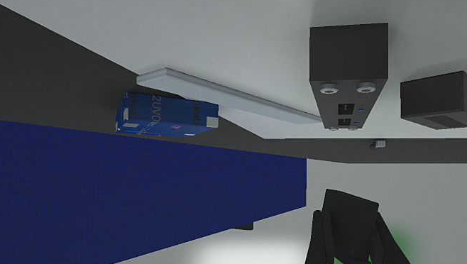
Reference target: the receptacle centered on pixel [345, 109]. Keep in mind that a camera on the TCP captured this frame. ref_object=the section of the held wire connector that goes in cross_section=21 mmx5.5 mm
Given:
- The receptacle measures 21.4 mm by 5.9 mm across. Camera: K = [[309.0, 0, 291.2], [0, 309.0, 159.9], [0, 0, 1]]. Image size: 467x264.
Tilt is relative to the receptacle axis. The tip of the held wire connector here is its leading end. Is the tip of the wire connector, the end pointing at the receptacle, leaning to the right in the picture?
Yes

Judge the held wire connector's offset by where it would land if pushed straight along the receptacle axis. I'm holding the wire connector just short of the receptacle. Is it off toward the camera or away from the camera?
It's off toward the camera.

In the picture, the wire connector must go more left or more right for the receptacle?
More left

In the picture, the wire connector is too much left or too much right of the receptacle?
Too much right

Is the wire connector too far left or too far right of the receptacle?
right
